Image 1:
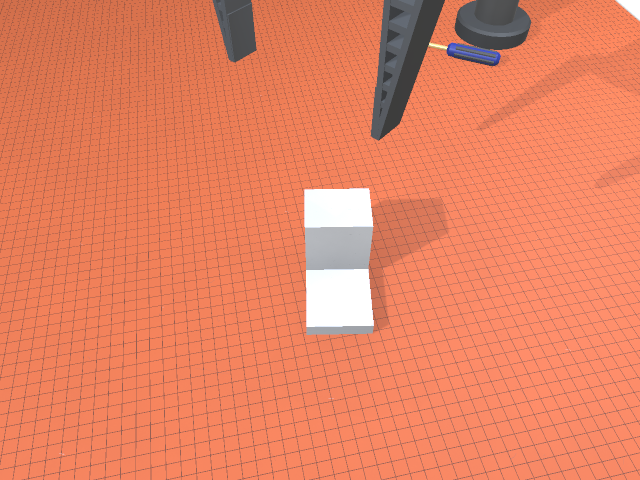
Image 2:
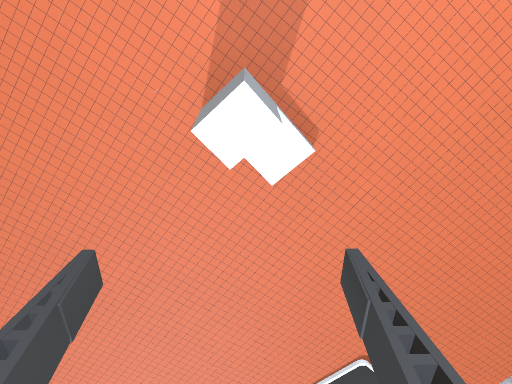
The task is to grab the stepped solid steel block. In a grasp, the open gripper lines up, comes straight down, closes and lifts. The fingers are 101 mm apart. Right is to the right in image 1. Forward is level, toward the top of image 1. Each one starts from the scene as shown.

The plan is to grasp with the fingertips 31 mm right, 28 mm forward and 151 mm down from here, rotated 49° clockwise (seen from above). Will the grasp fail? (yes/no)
no

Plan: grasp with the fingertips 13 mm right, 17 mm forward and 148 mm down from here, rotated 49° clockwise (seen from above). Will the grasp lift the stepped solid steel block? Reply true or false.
true

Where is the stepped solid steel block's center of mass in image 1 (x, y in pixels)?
(337, 247)
